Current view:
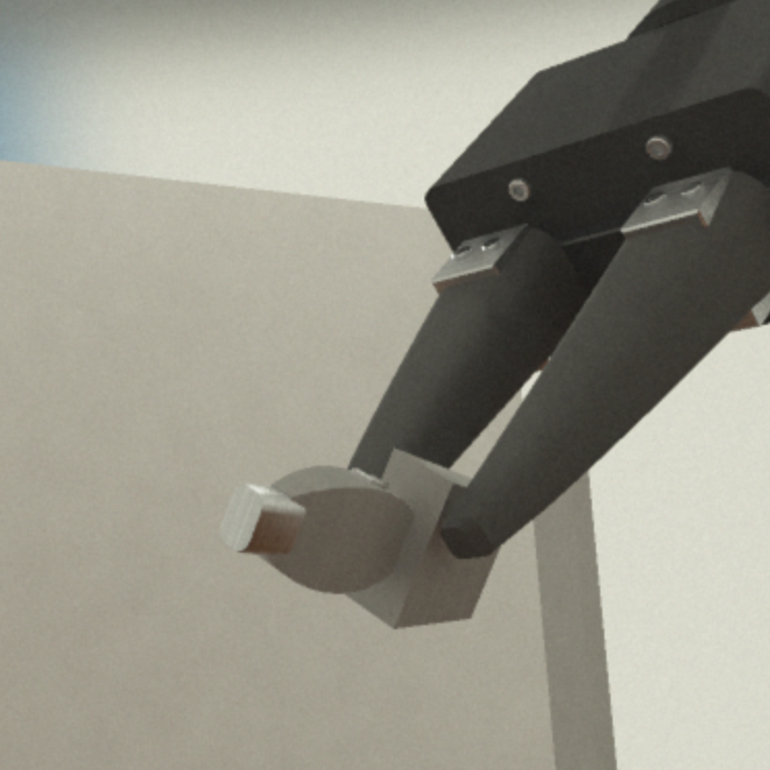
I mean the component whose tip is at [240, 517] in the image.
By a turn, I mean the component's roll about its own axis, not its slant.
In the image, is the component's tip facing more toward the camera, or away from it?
toward

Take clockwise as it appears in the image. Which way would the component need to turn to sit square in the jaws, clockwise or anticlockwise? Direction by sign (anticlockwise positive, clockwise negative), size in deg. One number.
31
